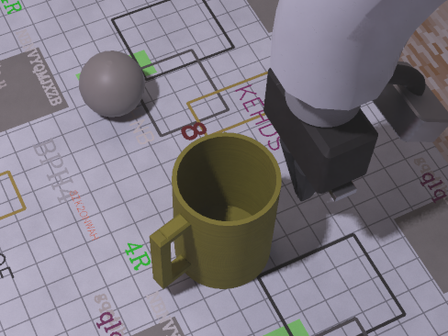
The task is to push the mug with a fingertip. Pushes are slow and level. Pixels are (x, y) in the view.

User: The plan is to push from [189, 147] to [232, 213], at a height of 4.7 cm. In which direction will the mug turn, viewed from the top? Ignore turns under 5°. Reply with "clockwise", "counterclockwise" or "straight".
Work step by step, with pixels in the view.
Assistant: In the view, it goes mostly down.
The center of mass is at [218, 222].
The push's line passes right of the center of mass.
Pushing down, right of the center of mass, turns it clockwise.
Answer: clockwise
